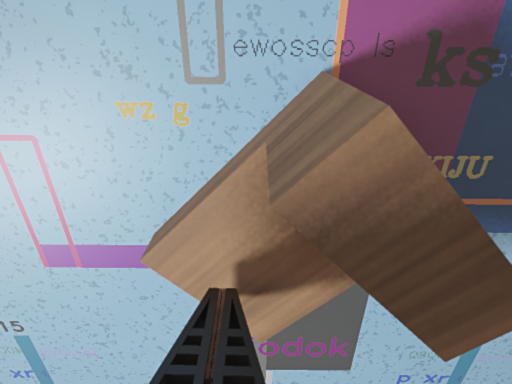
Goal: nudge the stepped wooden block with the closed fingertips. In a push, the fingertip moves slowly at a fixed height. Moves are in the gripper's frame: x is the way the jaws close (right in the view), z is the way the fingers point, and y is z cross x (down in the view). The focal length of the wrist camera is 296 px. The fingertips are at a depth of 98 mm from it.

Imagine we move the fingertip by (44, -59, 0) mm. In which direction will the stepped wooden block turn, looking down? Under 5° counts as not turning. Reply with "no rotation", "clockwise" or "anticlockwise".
clockwise

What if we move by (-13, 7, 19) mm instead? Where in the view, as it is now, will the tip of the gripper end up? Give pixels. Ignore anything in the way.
(197, 278)
